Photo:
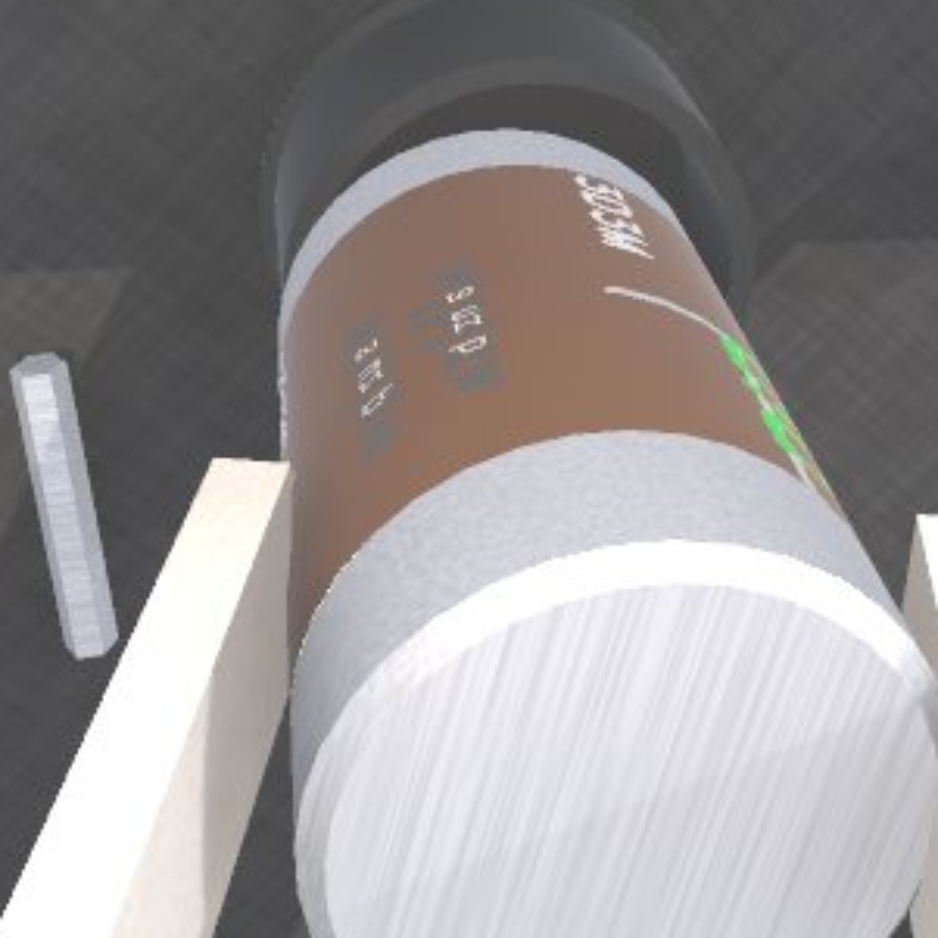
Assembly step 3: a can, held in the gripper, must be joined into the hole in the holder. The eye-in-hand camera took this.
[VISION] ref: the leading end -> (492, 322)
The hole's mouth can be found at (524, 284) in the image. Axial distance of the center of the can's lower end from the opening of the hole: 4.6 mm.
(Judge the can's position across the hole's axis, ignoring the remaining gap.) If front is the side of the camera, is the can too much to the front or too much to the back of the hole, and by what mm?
Too much to the back, 1 mm.
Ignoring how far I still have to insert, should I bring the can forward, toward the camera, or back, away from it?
I should bring it forward.
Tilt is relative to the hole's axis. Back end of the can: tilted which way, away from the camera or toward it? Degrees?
Toward the camera, 2.1°
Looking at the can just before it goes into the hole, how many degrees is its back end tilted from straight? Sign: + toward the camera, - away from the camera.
+2.1°
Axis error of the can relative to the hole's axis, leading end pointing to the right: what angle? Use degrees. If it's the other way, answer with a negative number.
0.4
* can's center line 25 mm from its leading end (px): (523, 431)
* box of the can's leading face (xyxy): [297, 141, 681, 490]
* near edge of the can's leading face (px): (436, 150)
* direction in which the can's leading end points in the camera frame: [-0.17, -0.37, 0.91]
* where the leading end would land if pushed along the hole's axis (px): (487, 303)
